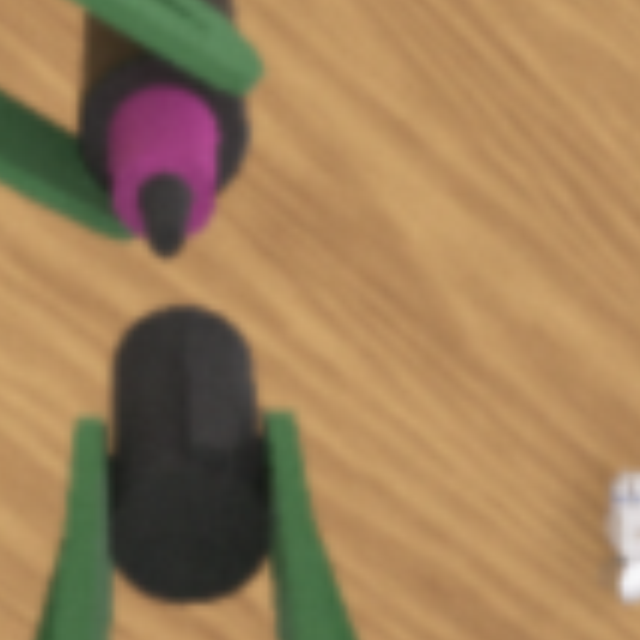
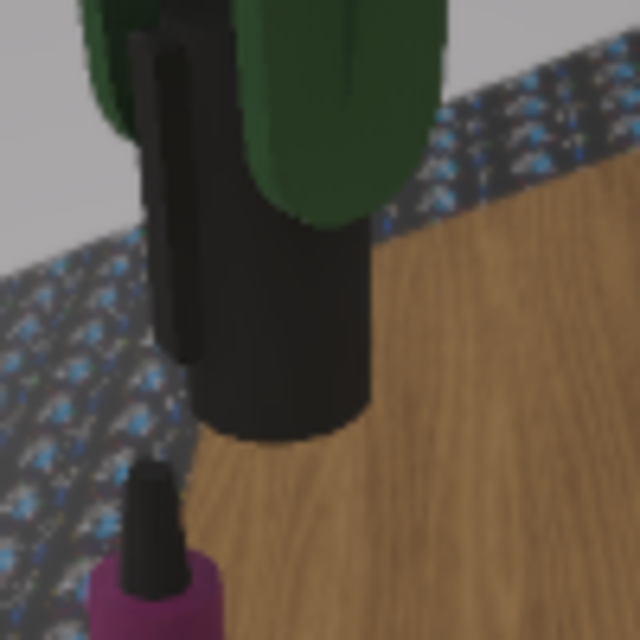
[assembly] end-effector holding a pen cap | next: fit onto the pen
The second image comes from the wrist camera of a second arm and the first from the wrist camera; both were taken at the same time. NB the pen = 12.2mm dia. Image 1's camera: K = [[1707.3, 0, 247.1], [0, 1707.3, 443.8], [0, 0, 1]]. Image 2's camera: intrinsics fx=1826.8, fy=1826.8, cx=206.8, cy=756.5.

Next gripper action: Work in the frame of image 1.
Tilt the pen cap's rear end 3° away from the viewer, pivoting on its leading end. Shift the pen cap 1.3 mm to the left and 14.5 mm toward the viewer. Then guide it straight on.
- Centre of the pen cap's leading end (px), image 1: (182, 366)
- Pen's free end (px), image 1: (166, 243)
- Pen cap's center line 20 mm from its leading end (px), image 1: (186, 466)
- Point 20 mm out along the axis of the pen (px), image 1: (168, 344)
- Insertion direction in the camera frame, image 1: [-0.05, -0.57, 0.82]
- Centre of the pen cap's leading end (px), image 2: (279, 397)
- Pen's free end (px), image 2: (150, 468)
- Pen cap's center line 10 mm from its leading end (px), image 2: (275, 285)
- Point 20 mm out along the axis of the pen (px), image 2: (140, 222)
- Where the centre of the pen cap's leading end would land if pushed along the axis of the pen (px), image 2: (279, 403)
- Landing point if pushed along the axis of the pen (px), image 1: (182, 364)
